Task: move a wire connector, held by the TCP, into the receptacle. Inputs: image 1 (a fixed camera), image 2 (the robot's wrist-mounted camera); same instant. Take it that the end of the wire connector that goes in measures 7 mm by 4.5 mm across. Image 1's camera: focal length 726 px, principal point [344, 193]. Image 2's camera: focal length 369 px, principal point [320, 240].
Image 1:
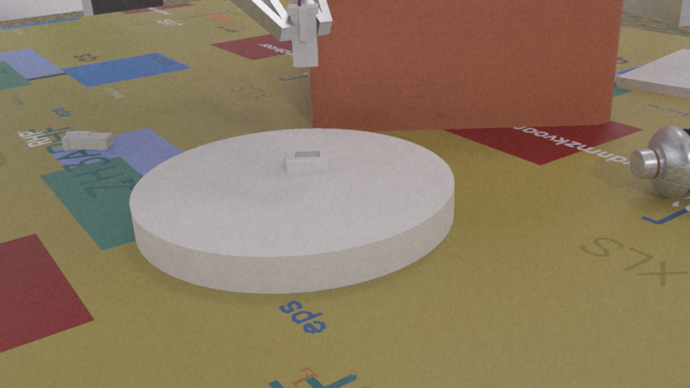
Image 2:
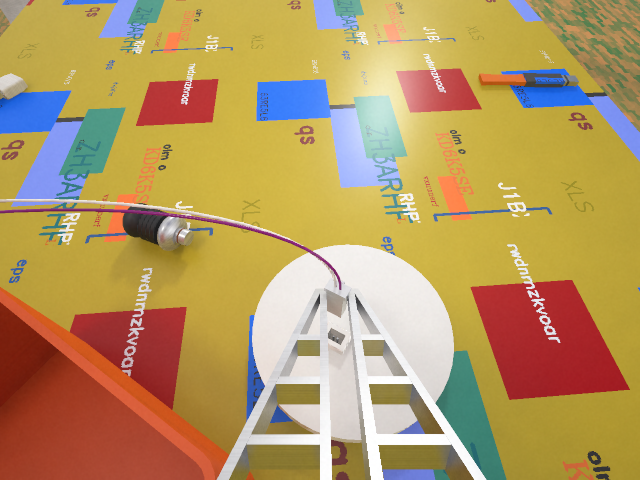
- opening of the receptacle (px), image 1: [307, 154]
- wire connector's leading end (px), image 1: [306, 65]
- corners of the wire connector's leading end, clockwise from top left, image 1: [294, 63], [318, 62], [317, 67], [293, 67]
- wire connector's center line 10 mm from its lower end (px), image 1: [304, 31]
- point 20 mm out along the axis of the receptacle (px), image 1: [303, 90]
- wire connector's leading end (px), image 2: [335, 309]
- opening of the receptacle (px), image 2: [335, 336]
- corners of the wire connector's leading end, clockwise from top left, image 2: [330, 301], [345, 309], [340, 318], [325, 310]
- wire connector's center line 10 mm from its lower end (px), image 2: [336, 297]
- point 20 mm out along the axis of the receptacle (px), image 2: [337, 319]
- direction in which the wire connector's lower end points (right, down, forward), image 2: [-0.02, 0.61, 0.79]
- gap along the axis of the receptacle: 27.7 mm
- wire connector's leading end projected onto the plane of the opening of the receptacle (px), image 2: [333, 334]
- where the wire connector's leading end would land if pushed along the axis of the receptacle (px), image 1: [311, 153]
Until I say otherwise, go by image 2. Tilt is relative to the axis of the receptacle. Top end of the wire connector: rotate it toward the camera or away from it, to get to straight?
Toward
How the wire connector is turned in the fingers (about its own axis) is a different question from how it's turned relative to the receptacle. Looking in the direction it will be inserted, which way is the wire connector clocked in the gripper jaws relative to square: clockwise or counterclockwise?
Clockwise
